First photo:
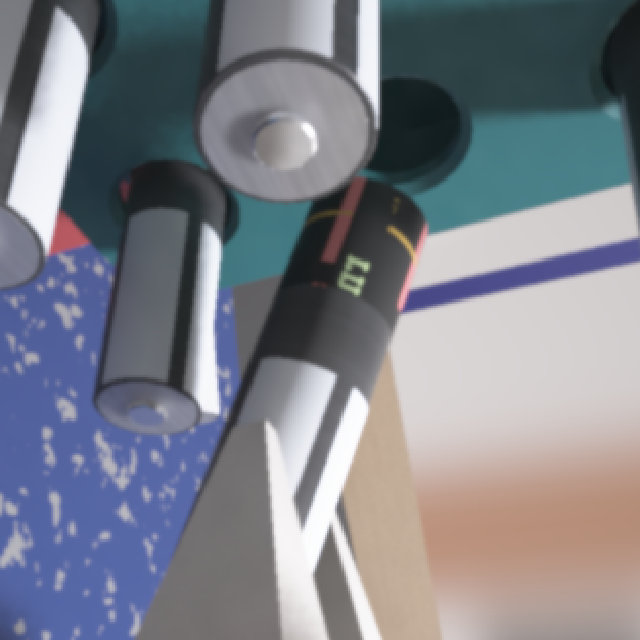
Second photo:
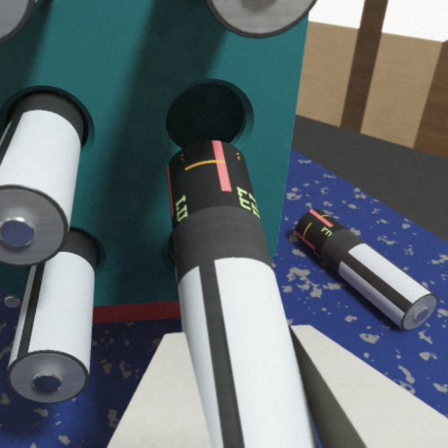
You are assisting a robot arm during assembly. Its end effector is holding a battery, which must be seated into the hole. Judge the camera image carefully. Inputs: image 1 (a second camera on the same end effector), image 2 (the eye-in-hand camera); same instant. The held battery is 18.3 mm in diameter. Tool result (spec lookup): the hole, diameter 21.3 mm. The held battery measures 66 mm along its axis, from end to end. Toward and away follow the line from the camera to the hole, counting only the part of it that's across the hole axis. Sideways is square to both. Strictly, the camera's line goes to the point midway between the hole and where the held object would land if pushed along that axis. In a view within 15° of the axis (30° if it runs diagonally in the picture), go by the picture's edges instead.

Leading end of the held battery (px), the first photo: (368, 219)
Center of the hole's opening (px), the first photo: (394, 142)
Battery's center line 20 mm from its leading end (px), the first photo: (328, 329)
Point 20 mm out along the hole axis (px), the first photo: (394, 238)
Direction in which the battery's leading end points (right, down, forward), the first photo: [0.34, -0.90, 0.26]
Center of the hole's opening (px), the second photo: (207, 124)
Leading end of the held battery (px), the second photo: (205, 168)
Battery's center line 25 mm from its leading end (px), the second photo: (221, 259)
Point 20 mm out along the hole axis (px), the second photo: (221, 160)
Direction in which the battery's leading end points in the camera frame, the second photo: [-0.06, -0.74, 0.67]
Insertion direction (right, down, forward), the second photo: [-0.07, -0.51, 0.86]
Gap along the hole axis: 1.78 cm
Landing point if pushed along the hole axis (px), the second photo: (195, 136)
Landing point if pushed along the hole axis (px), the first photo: (369, 134)
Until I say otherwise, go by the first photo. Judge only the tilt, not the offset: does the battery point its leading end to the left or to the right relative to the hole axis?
Right
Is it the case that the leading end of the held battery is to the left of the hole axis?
Yes
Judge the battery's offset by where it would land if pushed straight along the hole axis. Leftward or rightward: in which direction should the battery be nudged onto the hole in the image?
Rightward
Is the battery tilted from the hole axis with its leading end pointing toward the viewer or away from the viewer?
Toward
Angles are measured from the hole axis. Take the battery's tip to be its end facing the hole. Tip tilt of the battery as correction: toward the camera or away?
As correction, the tip should be tilted 4° away from the camera.
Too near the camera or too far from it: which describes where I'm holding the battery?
Too near the camera.
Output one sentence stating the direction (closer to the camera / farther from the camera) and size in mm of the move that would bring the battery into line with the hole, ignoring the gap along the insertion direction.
Move it 2.1 mm farther from the camera.
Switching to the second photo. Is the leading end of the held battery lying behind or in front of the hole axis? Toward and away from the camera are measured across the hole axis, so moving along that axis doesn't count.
Behind
